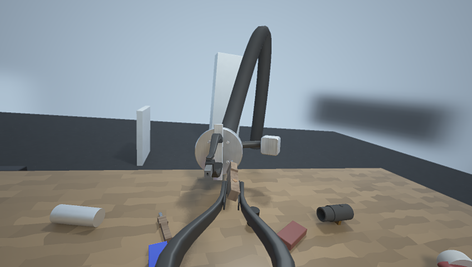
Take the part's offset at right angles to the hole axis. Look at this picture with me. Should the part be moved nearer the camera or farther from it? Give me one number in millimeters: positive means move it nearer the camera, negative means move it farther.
-32.8 mm
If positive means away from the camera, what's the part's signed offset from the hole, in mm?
-32.8 mm
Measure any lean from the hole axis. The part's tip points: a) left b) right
a
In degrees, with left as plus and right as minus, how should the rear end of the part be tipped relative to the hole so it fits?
+4°
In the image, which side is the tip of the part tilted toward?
Left
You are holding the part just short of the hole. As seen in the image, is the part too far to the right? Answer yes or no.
Yes
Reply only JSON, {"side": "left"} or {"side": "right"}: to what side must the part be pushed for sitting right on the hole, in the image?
{"side": "left"}
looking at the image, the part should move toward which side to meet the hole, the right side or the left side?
the left side
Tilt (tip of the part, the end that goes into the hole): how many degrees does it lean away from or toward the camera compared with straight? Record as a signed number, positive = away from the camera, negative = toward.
6°
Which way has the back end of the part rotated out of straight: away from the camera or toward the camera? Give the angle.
Toward the camera, 6°
